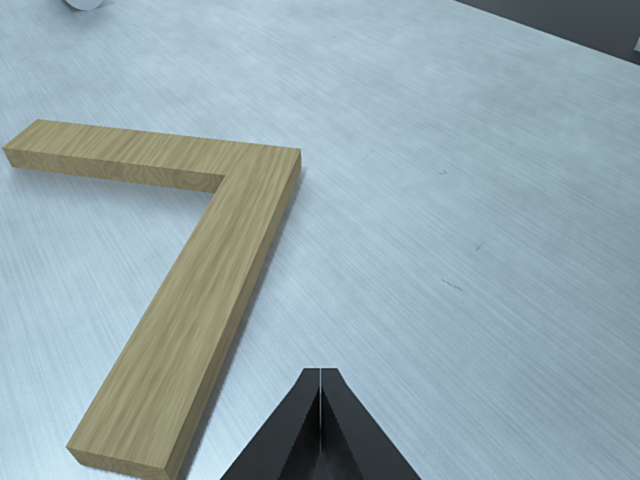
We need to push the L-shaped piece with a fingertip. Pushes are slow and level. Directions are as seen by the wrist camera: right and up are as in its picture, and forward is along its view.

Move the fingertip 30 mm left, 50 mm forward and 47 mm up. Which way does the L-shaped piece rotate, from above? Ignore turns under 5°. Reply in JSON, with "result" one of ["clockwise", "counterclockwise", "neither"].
{"result": "neither"}
